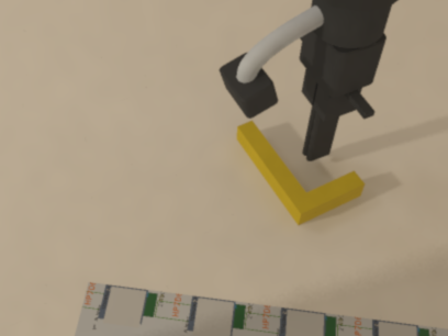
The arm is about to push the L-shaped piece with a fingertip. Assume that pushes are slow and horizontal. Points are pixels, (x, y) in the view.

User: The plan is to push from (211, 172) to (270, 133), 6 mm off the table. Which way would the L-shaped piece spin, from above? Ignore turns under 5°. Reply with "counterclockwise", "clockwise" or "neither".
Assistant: clockwise
